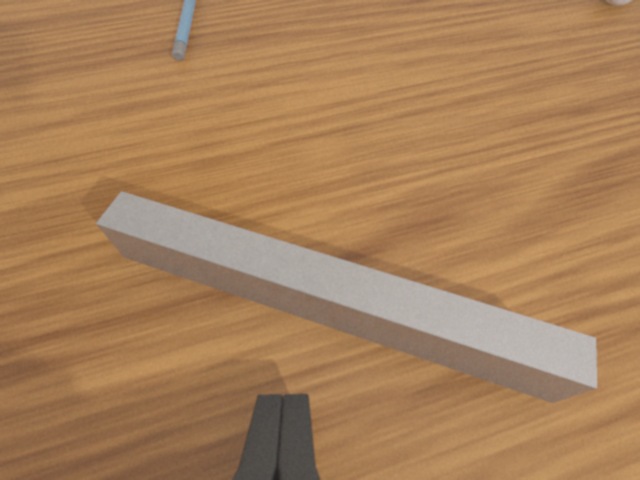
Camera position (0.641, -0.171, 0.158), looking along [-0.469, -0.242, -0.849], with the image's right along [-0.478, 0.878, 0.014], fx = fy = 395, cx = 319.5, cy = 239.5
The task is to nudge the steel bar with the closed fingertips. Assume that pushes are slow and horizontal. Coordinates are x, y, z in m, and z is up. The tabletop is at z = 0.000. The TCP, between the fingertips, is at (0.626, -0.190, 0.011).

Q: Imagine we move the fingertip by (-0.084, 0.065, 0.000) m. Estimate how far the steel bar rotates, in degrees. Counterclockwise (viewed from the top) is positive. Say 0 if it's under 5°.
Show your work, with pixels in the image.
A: The push goes from (283, 409) to (530, 297).
In the image, it goes mostly right.
The center of mass is at (326, 291).
The push's line passes below the center of mass.
Pushing right, below the center of mass, turns it counterclockwise.
Answer: 18

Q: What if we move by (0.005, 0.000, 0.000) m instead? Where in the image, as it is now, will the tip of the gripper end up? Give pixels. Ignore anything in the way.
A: (276, 421)
